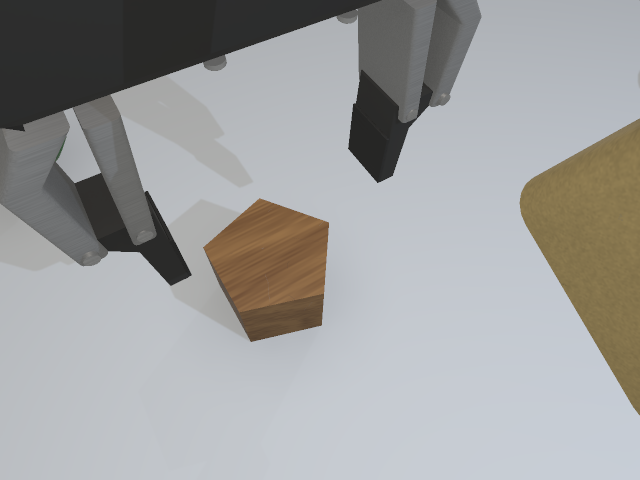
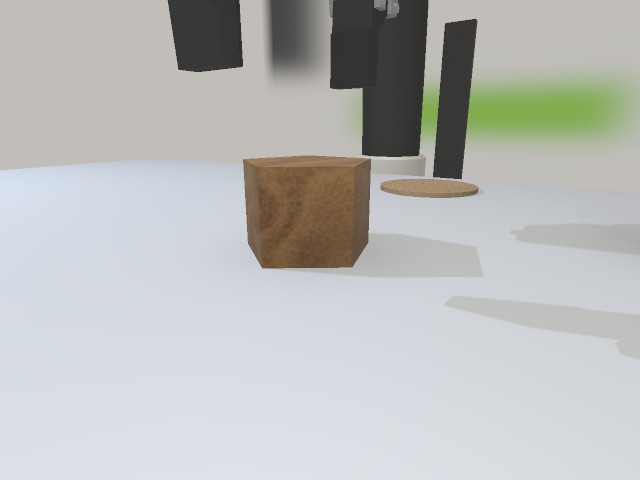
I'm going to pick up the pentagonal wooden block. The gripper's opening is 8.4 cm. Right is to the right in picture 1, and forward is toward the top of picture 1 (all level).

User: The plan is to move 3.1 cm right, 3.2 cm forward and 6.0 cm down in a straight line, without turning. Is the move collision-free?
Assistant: No
